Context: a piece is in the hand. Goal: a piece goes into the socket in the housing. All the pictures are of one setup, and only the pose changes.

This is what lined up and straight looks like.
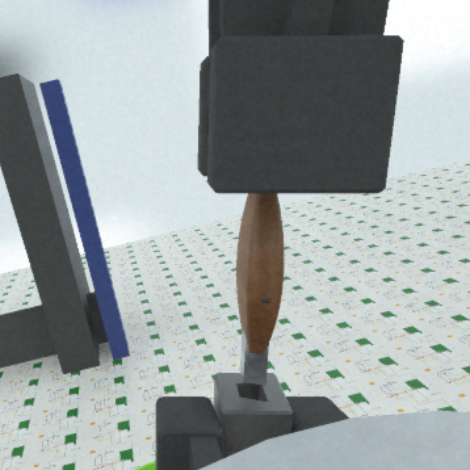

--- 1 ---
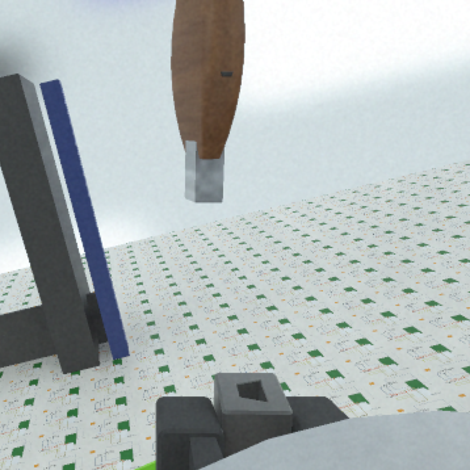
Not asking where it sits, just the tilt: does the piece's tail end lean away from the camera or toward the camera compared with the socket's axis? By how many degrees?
0 deg

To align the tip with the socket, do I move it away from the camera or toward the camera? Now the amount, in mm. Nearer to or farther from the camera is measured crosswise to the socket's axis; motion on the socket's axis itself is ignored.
Away, 8 mm

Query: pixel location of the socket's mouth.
(251, 390)

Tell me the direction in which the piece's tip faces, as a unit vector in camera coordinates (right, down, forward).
[0.00, 0.95, 0.32]
